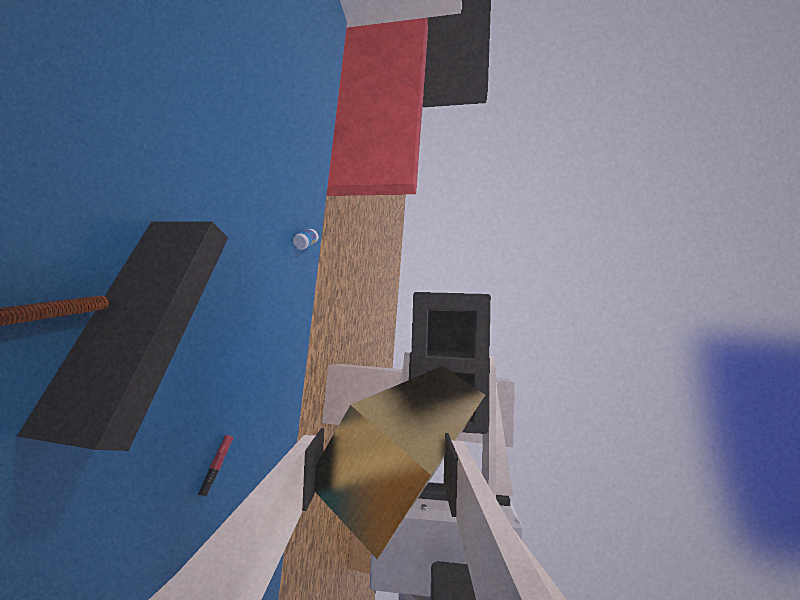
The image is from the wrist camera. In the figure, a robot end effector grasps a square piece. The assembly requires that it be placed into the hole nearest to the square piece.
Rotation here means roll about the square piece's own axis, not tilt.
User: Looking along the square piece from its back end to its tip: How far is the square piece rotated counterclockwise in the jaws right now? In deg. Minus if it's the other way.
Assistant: -30
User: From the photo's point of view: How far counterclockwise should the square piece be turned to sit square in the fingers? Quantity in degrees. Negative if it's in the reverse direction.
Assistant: 30
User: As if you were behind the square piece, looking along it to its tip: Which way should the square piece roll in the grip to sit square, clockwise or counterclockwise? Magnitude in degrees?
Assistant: 30 deg counterclockwise
